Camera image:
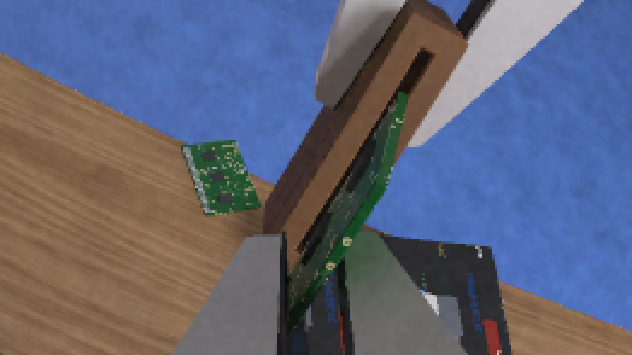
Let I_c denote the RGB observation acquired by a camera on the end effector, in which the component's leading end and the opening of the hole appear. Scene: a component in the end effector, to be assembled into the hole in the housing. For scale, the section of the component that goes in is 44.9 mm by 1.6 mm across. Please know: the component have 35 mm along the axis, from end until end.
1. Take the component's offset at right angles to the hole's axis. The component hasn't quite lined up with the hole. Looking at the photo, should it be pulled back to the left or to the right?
It should be pulled back to the right.
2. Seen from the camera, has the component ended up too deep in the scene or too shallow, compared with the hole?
Too deep
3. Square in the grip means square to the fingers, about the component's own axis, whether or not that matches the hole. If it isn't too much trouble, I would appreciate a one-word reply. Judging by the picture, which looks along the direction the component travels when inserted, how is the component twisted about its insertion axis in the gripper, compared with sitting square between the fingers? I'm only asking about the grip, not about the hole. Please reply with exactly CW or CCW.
CW
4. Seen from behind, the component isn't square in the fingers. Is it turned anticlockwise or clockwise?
clockwise
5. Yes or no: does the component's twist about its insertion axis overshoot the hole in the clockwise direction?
No
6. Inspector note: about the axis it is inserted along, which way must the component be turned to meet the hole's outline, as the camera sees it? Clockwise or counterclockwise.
clockwise
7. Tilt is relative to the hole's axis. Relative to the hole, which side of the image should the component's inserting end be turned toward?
Left
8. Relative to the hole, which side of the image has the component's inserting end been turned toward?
Right
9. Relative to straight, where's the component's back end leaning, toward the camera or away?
It's leaning toward the camera.
